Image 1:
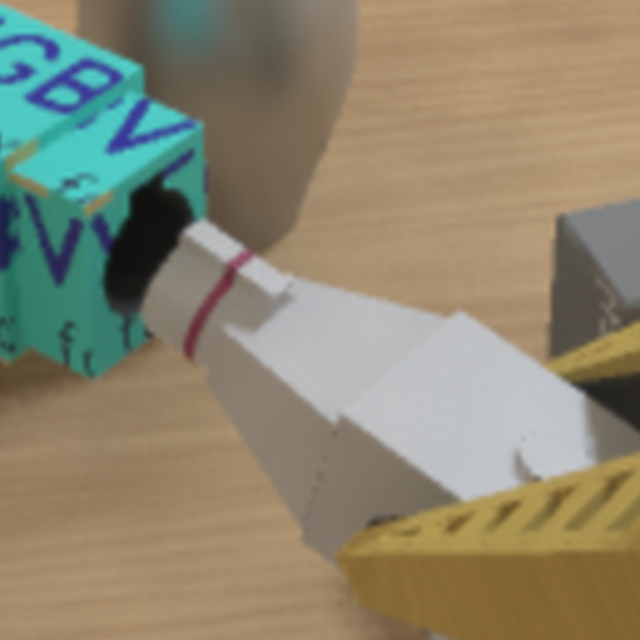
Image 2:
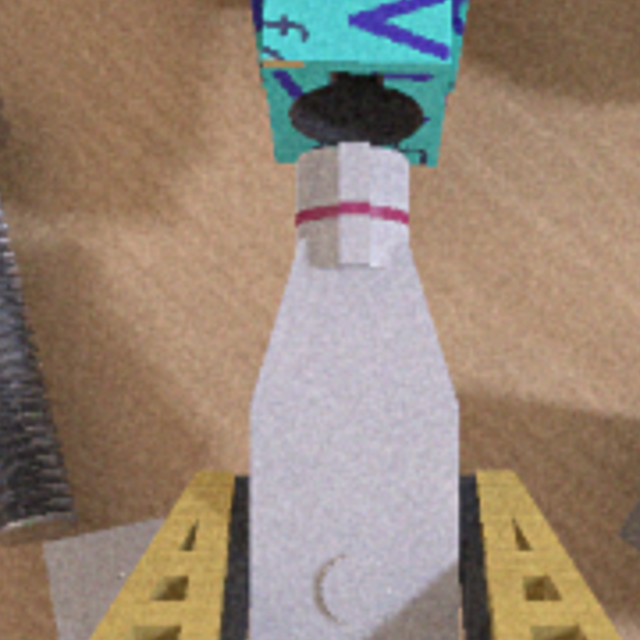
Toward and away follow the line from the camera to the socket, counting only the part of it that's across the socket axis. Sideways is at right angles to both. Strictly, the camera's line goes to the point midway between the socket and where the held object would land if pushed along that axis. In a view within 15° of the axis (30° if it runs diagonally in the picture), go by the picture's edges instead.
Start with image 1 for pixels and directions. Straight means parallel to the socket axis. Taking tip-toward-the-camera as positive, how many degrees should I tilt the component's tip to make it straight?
-10.6 degrees
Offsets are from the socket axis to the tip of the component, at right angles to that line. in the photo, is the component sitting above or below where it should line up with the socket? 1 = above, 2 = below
2
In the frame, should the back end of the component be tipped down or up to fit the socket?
up
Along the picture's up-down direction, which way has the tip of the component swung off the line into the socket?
Upward
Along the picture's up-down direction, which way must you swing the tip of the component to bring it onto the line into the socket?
Downward
